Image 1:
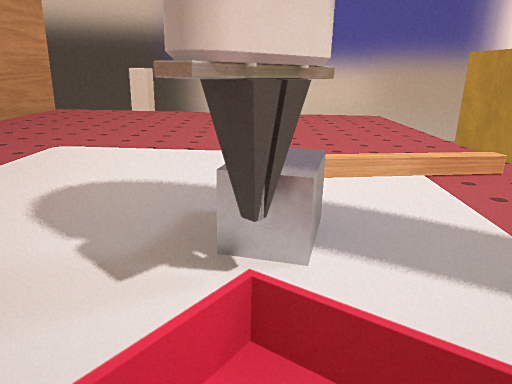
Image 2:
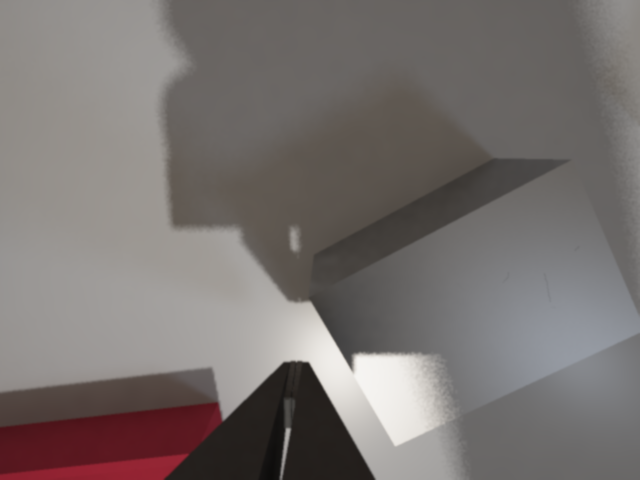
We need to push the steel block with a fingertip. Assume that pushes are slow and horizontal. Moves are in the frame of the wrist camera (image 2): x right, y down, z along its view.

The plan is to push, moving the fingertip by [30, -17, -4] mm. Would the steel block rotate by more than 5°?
No.

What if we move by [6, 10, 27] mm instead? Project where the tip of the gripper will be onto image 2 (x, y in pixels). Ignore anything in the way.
[315, 376]

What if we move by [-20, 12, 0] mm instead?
[236, 408]

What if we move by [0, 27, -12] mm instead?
[294, 476]

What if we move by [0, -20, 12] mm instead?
[298, 306]

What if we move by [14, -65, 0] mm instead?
[337, 176]
